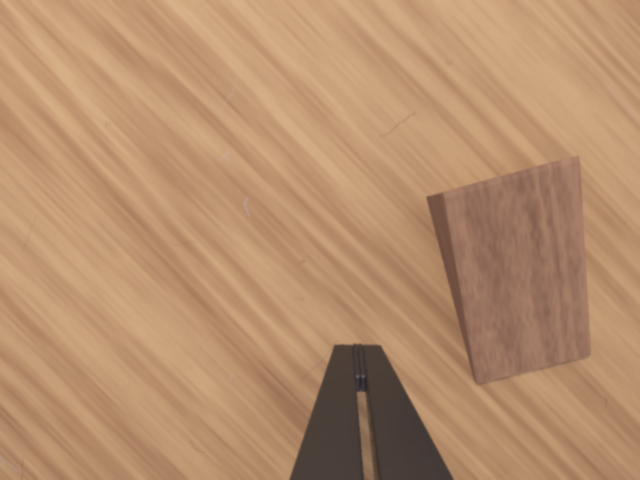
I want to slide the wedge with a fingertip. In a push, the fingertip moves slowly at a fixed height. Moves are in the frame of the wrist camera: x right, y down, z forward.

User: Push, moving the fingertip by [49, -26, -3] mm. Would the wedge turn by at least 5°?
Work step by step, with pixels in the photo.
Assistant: The push goes from [357, 350] to [484, 285].
In the photo, it goes mostly right.
The center of mass is at [509, 252].
The push's line passes below the center of mass.
Pushing right, below the center of mass, turns it counterclockwise.
Answer: Yes.

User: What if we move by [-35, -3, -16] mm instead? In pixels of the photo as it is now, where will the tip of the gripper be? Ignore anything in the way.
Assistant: [261, 355]

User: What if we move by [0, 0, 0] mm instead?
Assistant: [357, 350]
